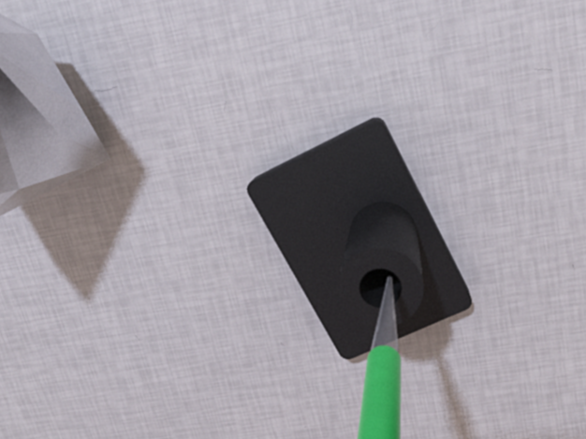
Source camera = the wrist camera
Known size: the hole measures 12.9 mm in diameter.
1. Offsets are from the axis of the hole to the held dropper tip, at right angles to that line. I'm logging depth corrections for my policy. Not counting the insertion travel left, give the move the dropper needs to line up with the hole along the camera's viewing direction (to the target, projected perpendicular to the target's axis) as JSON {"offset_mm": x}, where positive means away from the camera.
{"offset_mm": 6.0}

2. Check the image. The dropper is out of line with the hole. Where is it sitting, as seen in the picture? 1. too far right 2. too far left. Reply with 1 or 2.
1

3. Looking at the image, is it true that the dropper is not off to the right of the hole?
No

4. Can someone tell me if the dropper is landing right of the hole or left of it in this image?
It's landing right of it.

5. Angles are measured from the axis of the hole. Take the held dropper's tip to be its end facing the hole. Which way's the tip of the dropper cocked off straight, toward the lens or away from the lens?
Away
